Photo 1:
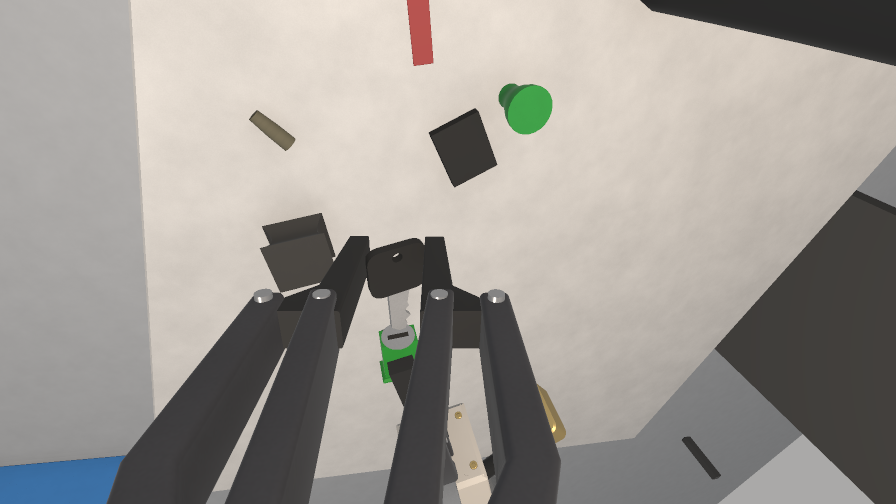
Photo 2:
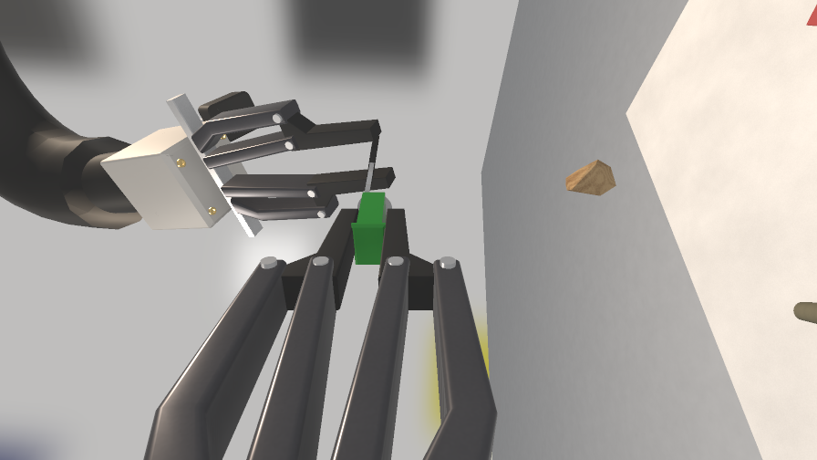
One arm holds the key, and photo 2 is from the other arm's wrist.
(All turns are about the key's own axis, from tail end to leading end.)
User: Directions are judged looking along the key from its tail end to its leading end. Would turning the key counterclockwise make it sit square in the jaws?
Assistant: no
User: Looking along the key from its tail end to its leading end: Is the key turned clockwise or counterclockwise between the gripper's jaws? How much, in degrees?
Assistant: counterclockwise, 25°
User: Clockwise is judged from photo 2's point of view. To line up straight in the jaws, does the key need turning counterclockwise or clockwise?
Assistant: counterclockwise
